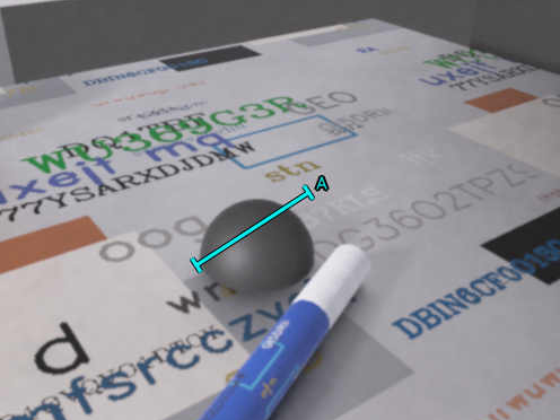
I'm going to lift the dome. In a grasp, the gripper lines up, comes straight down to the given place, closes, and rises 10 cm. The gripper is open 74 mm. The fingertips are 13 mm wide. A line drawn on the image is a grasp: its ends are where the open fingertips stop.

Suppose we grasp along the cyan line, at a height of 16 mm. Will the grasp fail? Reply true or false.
true
